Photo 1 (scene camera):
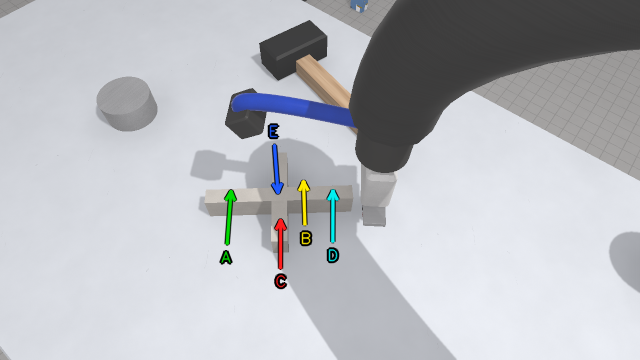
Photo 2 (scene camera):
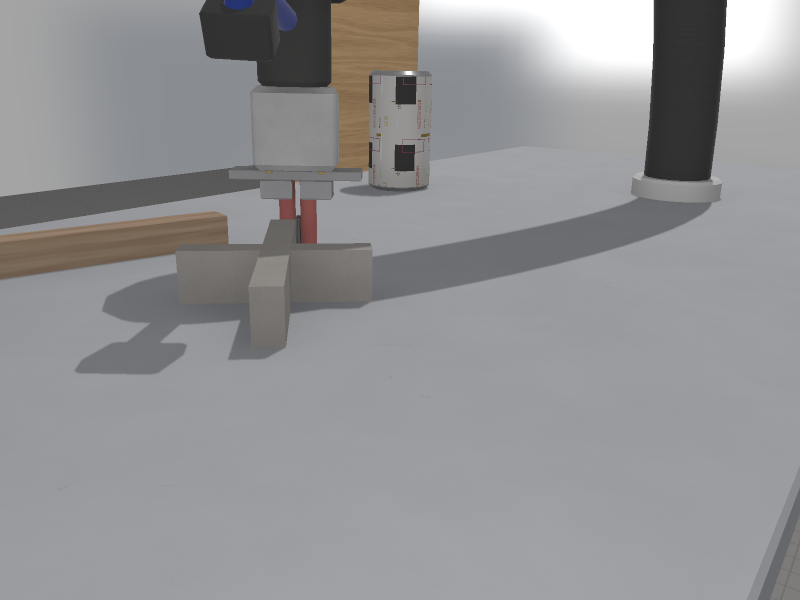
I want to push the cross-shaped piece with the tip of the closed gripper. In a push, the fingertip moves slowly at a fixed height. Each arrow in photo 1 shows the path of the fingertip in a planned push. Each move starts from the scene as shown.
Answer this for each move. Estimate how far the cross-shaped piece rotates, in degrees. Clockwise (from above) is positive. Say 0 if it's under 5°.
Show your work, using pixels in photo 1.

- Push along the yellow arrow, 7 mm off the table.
Center of mass: (280, 200)
Path: (304, 224) to (303, 181)
Looking along the push, its line passes 25 mm right of the center of mass.
Pushing on the right turns it counterclockwise.
Answer: -35

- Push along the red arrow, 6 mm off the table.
Center of mass: (280, 200)
Path: (280, 267) to (280, 220)
The line of the push goes through the center of mass.
That leaves almost no lever to turn it.
Answer: 0
